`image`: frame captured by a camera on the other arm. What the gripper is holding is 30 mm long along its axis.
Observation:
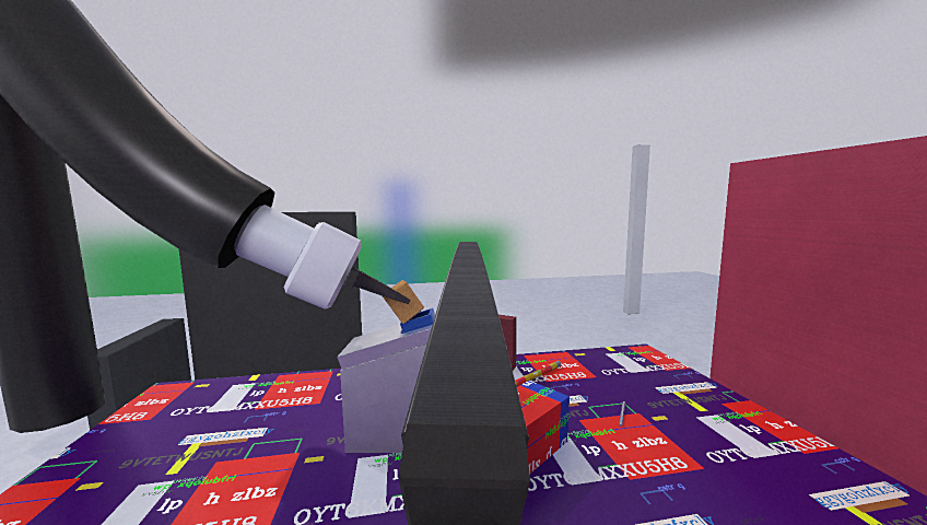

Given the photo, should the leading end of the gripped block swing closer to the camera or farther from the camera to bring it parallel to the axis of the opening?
Closer

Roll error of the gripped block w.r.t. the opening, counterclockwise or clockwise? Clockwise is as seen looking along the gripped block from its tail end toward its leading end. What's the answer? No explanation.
Counterclockwise

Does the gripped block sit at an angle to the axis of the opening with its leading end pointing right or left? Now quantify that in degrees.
16 degrees right

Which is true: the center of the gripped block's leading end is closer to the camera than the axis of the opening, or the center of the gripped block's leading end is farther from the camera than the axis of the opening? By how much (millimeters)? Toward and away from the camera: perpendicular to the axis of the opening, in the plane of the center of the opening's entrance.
Can't tell exactly from this view: probably between 7 mm closer and 11 mm farther. A closer look or another angle would help.
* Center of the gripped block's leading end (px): (412, 314)
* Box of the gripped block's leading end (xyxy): [400, 305, 423, 323]
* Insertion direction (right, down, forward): [0.30, 0.94, 0.13]
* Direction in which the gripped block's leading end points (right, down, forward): [0.52, 0.81, 0.26]
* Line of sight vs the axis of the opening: 77 degrees
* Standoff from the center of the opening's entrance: 4 mm
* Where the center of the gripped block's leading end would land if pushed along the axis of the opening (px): (413, 318)
